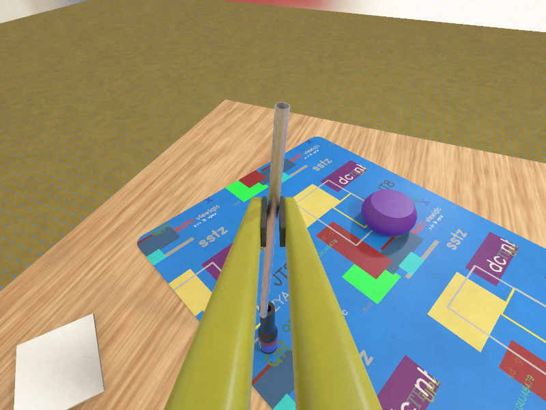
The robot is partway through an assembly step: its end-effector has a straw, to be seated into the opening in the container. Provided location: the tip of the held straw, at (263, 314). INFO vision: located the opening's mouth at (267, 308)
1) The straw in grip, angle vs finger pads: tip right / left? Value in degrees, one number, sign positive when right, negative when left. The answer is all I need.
-4
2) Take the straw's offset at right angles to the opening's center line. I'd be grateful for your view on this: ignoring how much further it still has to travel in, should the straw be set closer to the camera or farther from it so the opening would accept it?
farther
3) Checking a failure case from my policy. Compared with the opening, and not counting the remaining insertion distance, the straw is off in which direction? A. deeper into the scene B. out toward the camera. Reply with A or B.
B
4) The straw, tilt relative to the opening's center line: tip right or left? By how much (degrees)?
4° left
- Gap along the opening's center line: 5 mm
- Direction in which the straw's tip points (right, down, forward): [-0.06, 0.71, 0.70]
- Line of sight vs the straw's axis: 26°
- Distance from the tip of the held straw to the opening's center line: 8 mm
